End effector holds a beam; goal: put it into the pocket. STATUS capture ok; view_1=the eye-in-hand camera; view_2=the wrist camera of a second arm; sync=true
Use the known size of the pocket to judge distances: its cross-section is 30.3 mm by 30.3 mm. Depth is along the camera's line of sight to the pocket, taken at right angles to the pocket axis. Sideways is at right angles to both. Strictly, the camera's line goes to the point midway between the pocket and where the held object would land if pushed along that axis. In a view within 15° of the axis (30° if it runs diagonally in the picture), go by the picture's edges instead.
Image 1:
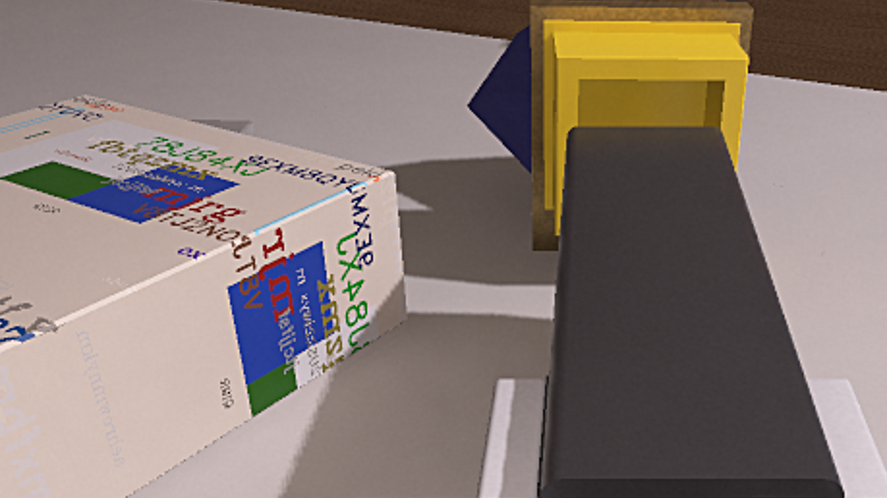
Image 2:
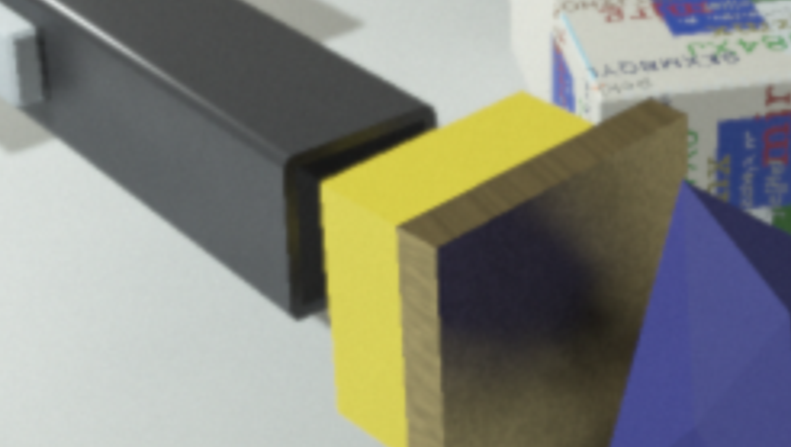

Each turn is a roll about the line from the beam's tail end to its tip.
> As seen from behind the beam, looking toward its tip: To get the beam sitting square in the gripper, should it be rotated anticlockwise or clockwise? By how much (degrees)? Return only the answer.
0 degrees
